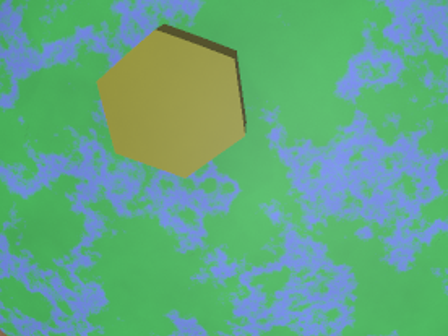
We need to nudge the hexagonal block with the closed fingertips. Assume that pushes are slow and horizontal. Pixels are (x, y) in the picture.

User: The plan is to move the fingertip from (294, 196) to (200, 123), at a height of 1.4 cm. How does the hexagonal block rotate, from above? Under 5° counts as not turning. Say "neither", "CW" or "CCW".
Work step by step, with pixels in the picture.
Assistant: In the picture, it goes mostly left.
The center of mass is at (174, 101).
The push's line passes through the center of mass.
Pushing left, through the center of mass, slides it with almost no turn.
Answer: neither
